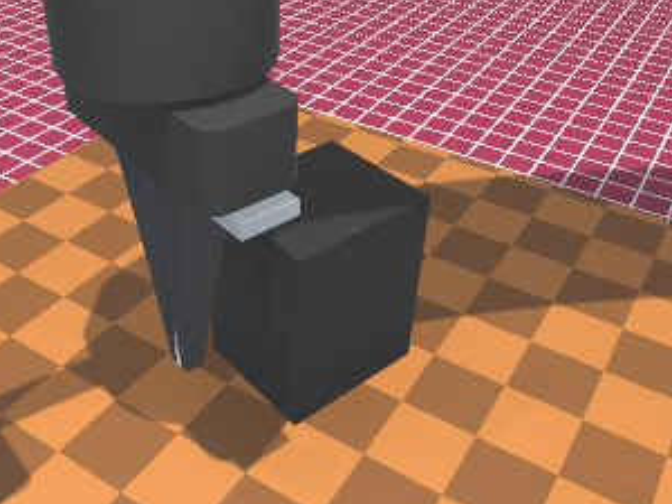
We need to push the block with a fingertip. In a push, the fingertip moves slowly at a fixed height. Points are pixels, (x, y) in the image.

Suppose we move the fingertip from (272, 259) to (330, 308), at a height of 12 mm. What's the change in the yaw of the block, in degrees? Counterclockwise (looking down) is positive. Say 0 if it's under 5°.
-29
